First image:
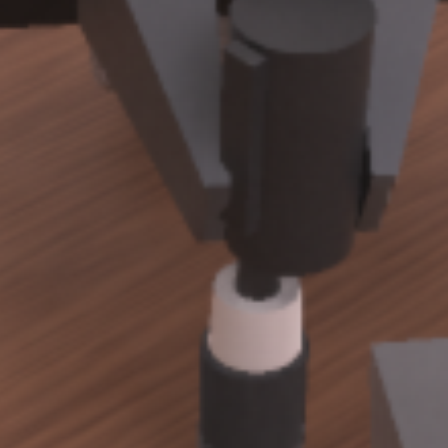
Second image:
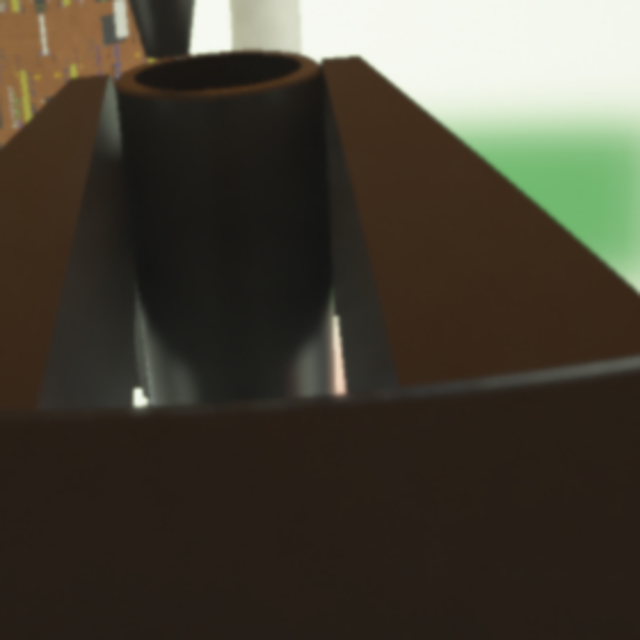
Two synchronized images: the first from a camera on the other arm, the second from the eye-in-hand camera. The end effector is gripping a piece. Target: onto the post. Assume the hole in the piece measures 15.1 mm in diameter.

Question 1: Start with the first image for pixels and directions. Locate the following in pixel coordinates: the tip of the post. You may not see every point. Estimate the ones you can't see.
(258, 246)
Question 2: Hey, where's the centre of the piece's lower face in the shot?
(289, 234)
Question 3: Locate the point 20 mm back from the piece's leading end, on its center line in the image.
(296, 120)
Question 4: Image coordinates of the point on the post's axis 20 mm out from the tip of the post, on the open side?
(263, 129)
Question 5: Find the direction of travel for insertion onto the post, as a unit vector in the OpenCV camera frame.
[0.03, 0.74, 0.68]
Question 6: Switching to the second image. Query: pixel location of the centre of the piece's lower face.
(217, 70)
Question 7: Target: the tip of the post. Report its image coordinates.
(167, 54)
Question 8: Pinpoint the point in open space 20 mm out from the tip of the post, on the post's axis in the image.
(187, 265)
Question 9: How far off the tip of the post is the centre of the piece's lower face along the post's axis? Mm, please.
2 mm
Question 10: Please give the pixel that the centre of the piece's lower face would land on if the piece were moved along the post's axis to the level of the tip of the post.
(216, 51)
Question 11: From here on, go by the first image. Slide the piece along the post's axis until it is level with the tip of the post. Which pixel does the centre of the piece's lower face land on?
(288, 244)
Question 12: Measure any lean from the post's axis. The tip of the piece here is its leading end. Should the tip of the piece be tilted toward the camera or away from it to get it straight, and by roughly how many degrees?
Toward the camera, 3.0°
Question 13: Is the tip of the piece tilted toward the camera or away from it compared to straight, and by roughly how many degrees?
Away from the camera, 3.0°
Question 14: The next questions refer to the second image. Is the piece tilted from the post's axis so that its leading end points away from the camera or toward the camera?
Toward
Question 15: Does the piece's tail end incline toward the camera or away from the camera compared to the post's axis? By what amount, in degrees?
3.0° away
